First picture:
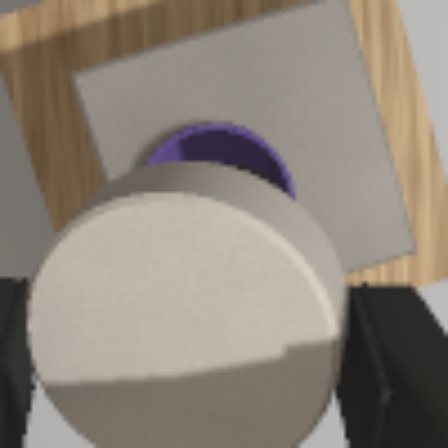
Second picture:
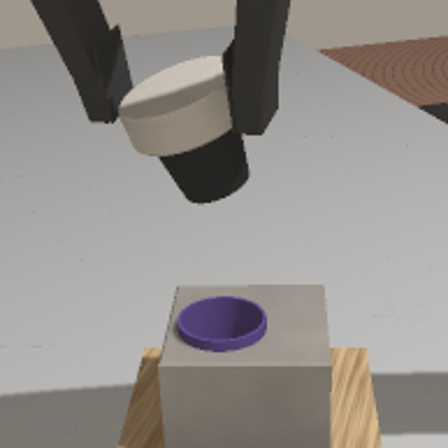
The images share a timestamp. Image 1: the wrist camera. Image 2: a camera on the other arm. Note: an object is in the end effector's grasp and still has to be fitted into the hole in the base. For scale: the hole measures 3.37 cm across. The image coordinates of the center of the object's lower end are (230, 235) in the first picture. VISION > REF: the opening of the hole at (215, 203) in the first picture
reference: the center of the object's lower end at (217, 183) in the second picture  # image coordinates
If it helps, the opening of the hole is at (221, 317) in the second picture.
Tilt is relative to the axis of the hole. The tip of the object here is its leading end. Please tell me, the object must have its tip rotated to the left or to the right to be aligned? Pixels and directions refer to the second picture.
To the left.
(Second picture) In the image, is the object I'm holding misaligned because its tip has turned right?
Yes
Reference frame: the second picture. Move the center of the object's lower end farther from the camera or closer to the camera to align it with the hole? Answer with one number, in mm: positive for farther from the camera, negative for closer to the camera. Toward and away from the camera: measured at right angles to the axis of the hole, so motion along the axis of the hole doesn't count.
-2.3
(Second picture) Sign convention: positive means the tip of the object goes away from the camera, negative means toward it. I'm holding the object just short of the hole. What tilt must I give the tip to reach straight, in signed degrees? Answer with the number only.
-7
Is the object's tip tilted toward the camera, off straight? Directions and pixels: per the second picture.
No.
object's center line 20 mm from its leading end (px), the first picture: (207, 283)
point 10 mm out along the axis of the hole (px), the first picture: (218, 209)
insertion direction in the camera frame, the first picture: [-0.01, -0.27, 0.96]
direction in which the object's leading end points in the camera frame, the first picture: [0.23, -0.47, 0.85]
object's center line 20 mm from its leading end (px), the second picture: (198, 138)
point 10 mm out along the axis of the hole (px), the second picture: (220, 296)
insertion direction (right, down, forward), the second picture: [0.05, 0.90, 0.43]
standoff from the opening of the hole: 57.4 mm
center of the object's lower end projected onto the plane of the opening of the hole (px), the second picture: (223, 315)
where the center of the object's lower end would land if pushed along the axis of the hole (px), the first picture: (215, 193)
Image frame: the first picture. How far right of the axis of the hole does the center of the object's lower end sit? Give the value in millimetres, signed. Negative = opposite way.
-0.2
